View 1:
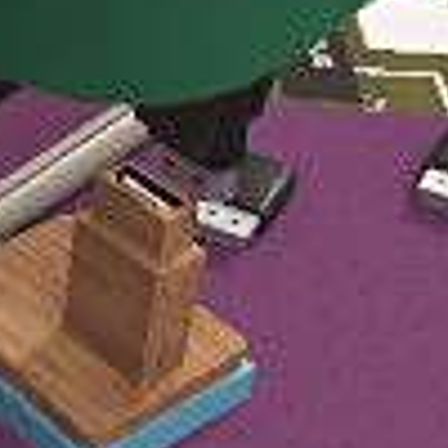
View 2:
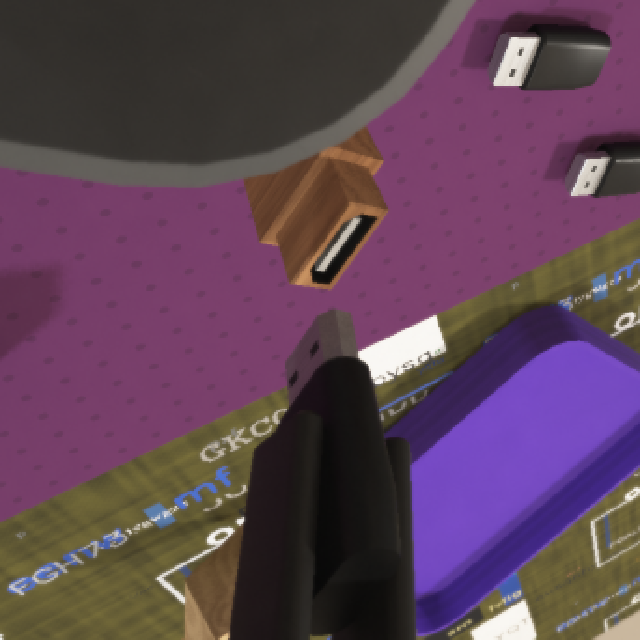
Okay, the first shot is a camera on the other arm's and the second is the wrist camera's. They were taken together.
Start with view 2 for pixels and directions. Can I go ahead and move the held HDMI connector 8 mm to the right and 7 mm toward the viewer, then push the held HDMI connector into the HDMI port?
Not yet. Swing the held HDMI connector's rear end 7 degrees to the right and 7 degrees away from the viewer, pivoting on its tip. Then make that move, and push it straight in.
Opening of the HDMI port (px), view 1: (146, 189)
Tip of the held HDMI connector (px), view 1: (193, 183)
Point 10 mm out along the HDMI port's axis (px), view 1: (154, 142)
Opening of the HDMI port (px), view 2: (340, 249)
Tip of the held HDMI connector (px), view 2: (314, 341)
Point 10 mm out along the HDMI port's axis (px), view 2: (360, 304)
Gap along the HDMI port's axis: 8 mm
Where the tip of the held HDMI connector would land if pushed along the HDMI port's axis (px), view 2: (300, 295)
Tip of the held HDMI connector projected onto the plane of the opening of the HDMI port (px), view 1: (186, 220)
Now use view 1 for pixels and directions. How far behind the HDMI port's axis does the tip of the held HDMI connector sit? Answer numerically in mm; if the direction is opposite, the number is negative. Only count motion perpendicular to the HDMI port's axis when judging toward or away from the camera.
-7
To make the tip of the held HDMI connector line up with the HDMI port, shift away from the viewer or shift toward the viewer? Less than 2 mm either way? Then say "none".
Away
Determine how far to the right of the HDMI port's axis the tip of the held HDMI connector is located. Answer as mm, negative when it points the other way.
8
